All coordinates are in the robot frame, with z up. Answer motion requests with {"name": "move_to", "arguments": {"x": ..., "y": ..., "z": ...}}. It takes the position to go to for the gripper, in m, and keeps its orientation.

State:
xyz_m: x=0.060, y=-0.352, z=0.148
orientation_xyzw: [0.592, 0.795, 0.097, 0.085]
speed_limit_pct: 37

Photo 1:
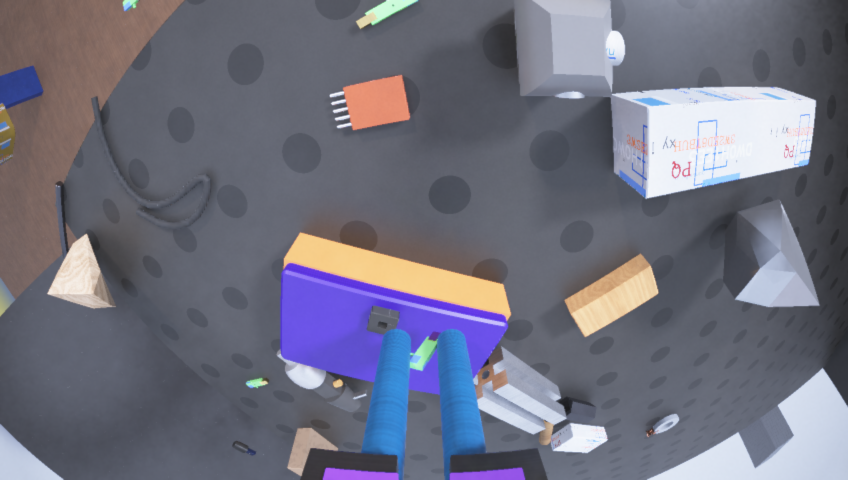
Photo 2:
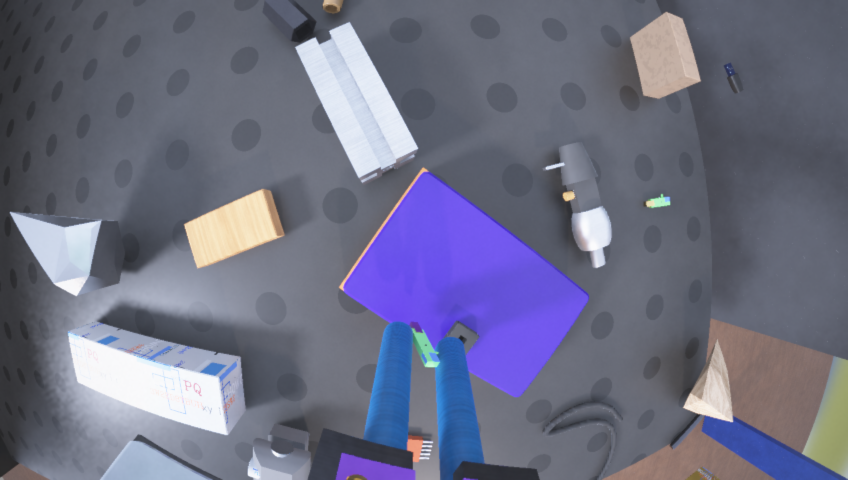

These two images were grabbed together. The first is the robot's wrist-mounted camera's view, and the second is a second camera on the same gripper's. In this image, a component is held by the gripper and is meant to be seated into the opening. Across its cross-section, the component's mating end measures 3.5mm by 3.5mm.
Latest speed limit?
37%
